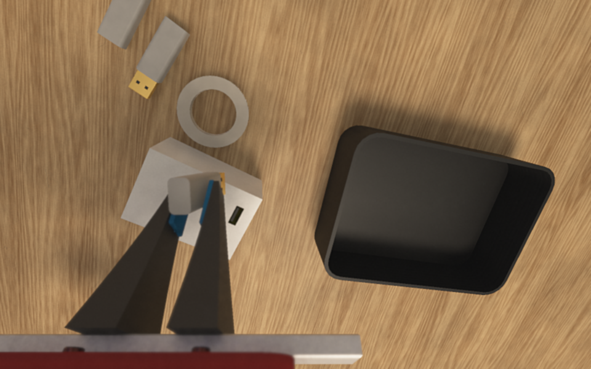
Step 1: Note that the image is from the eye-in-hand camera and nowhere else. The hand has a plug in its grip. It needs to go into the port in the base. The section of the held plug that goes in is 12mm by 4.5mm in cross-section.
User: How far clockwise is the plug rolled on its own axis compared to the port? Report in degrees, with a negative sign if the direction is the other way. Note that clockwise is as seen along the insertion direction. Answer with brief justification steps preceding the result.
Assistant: Across its tip, its midline runs from (220, 172) to (221, 194)
Matched to the port, that would run from (226, 173) to (216, 193)
So it's rolled about 30° counterclockwise
Answer: -30
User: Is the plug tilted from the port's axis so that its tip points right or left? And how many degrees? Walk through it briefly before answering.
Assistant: Tip at (221, 183)
30 mm back along its center line: (197, 190)
If it were straight, that would be at (212, 205)
The difference has a component of 18.4 px left
At about 2.38 px/mm, that's 18.4 / 2.38 = 7.7 mm
Its rear end leans asin(7.7 / 30) = 15° that way, so its tip points right
Answer: right, 15 deg
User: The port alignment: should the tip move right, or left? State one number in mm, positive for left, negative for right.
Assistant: -12.6
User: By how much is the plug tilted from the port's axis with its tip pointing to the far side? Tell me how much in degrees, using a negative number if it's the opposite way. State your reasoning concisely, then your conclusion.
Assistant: Tip at (221, 183)
30 mm back along its center line: (197, 190)
If it were straight, that would be at (212, 205)
The difference has a component of 9.1 px to the near side
At about 2.12 px/mm, that's 9.1 / 2.12 = 4.3 mm
Its rear end leans asin(4.3 / 30) = 8° that way, so its tip points to the far side
Answer: +8
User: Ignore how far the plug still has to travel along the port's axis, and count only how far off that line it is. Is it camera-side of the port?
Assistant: Yes.
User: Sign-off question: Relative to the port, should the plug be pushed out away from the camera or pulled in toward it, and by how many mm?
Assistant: Out away from the camera, 20.5 mm
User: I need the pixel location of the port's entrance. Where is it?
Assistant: (236, 215)
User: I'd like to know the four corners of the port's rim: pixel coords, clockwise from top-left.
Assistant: (236, 205), (244, 208), (235, 225), (227, 222)
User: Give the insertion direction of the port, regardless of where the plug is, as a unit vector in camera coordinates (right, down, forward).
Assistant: [-0.12, -0.32, 0.94]
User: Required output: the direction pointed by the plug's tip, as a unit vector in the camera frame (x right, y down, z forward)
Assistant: [0.09, -0.10, 0.99]
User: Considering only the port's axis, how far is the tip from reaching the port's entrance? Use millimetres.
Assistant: 8.5 mm
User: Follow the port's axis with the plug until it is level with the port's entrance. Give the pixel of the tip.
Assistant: (223, 178)
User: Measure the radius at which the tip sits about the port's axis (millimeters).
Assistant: 24.0 mm
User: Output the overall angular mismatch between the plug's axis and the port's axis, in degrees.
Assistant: 17 deg
